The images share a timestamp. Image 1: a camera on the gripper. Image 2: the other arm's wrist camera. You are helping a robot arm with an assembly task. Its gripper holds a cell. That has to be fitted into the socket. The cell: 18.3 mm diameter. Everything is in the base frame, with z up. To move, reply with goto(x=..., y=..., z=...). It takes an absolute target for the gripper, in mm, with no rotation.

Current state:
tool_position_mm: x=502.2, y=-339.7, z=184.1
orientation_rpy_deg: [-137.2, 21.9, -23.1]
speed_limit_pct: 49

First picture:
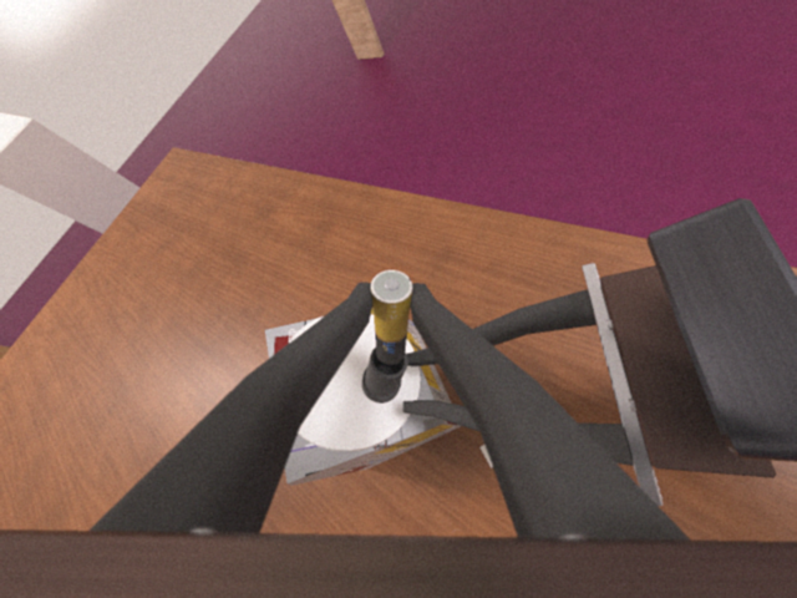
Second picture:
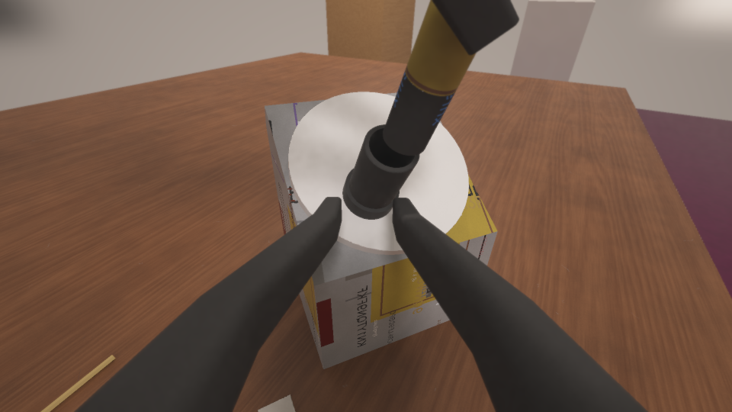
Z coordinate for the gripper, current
184.1 mm
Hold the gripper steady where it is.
goto(x=502.2, y=-339.7, z=184.1)
